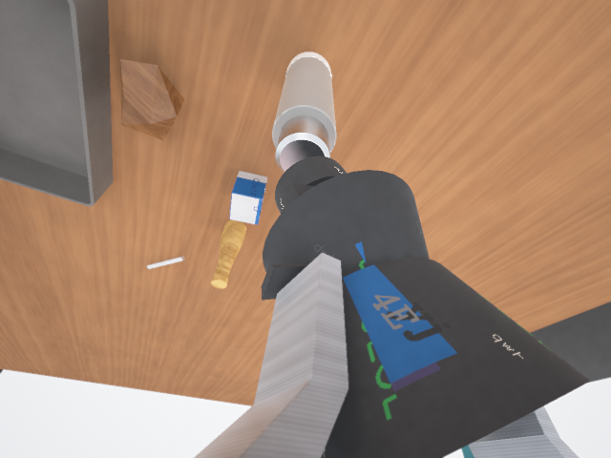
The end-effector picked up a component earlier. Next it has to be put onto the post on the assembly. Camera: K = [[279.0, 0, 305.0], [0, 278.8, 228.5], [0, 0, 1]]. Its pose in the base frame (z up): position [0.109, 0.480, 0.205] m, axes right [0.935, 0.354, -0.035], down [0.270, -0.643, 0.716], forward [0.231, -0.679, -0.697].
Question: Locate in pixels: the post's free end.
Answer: (302, 160)
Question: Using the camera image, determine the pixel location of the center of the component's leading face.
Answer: (311, 190)
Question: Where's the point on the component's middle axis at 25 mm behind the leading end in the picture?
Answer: (337, 233)
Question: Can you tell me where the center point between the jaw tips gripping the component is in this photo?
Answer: (401, 315)
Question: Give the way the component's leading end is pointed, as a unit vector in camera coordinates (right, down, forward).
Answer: [-0.33, -0.66, 0.68]
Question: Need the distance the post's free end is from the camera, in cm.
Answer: 12.0 cm
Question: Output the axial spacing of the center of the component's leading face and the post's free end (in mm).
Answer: 15.8
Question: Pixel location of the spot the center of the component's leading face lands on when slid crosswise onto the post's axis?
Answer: (300, 183)
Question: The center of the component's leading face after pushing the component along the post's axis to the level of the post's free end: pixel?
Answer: (311, 167)
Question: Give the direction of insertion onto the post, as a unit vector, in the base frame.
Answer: [0.00, 0.00, -1.00]
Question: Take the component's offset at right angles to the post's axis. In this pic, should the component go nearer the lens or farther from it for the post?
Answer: Nearer
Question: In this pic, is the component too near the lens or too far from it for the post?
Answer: Too far
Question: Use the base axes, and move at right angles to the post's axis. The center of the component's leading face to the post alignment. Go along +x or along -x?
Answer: -x
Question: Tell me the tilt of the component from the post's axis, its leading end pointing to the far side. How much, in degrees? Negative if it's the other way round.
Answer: 3
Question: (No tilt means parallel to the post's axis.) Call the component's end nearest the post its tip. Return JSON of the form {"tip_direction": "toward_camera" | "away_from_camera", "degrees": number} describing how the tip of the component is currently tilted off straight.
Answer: {"tip_direction": "away_from_camera", "degrees": 3}
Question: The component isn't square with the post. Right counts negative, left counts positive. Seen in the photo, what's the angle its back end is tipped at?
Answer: -21°
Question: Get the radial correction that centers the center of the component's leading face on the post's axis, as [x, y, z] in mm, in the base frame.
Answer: [-4.8, 1.4, 0.0]
